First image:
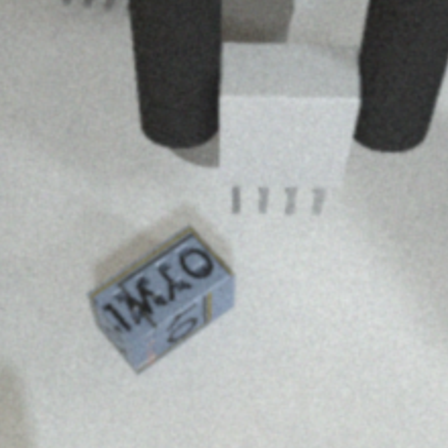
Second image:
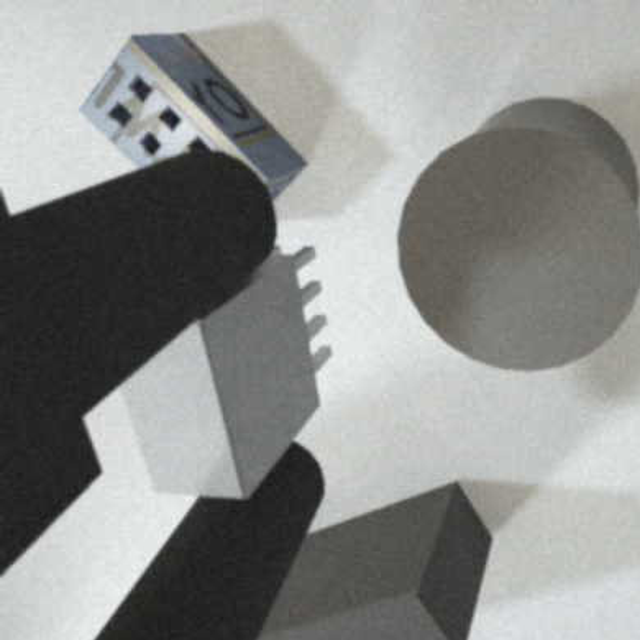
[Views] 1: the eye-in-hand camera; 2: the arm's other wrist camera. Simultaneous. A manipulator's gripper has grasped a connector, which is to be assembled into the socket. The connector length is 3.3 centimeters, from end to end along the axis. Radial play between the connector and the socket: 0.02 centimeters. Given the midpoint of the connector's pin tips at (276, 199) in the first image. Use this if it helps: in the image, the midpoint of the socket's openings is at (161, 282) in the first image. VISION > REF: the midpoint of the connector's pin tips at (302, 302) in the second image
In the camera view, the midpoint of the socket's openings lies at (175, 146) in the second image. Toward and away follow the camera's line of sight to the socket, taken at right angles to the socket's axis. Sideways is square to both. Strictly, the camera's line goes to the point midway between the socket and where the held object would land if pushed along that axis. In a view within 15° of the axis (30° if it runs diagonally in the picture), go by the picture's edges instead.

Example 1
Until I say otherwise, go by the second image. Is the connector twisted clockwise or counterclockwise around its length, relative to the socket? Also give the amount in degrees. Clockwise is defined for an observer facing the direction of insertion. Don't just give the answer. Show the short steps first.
Across its tip, its midline runs from (292, 245) to (311, 354)
Matched to the socket, that would run from (258, 259) to (344, 343)
So it's rolled about 41° clockwise
=> 41 degrees clockwise
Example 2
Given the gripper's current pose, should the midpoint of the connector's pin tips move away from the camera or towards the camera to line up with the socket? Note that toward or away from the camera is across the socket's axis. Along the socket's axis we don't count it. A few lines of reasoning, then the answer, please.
The second image: tip at (302, 302), socket at (175, 146)
The first image: tip at (276, 199), socket at (161, 282)
Let g be the gap along the axis, d the offset away from the second image's camera, and s the offset downward in the second image
s ≈ 26.2 mm
In the second image it looks -7.3 mm out along the axis: 0.55 g + 0.82 d - 0.17 s = -7.3
In the first image it looks 13.1 mm out along the axis: 0.51 g - 0.82 d + 0.25 s = 13.1
Solving: g = 3.5 mm, d = -5.8 mm
=> Away
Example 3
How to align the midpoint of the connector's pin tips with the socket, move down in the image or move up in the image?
Up
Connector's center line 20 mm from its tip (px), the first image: (283, 128)
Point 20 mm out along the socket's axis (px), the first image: (154, 220)
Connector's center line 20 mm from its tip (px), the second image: (236, 360)
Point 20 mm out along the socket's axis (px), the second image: (77, 173)
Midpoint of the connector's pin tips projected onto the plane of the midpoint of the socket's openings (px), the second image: (312, 293)
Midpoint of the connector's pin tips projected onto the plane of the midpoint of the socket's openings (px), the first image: (274, 211)
